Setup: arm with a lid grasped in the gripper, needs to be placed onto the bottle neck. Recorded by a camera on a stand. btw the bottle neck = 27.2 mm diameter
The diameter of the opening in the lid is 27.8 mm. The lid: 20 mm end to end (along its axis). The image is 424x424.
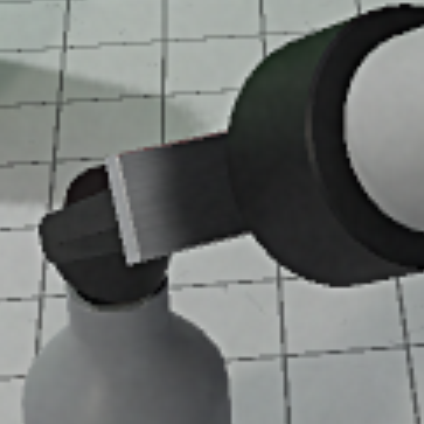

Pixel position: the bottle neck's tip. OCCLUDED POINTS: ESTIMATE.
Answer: (116, 280)

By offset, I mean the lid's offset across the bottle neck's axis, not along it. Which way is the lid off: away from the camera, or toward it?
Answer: away

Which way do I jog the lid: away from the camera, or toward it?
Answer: toward

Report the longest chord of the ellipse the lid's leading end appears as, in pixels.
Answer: 116 px

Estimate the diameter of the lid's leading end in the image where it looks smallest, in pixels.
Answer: 82 px

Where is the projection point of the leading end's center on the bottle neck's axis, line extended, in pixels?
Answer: (115, 264)

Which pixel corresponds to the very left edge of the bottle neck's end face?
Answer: (67, 286)

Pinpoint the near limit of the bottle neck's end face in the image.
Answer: (119, 311)

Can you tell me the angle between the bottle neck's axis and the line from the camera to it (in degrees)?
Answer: 53°

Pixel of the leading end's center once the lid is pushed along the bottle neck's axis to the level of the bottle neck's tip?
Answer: (111, 275)

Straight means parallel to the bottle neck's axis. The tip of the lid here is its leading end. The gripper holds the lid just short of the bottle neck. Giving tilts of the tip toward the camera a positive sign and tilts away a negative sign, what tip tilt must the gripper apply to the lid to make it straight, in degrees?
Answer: +9°

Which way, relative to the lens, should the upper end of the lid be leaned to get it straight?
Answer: Away from the lens

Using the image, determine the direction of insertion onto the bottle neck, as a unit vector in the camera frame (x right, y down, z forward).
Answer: [0.01, 0.92, 0.40]

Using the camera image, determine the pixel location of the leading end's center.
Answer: (109, 259)

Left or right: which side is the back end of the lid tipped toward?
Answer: Right
